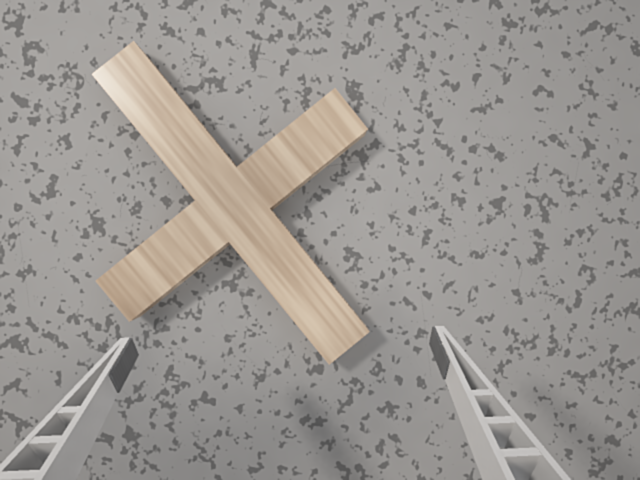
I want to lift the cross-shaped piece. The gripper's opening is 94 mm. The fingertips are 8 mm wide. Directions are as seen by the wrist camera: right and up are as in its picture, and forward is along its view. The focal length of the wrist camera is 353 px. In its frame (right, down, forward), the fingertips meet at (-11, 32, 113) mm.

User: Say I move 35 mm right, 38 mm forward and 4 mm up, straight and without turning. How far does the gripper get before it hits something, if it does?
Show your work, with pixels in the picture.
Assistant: Path of the gripper's tip: (284, 340) to (375, 305)
Height above the table: 55 mm to 18 mm
Nothing is in the way.
Answer: All the way
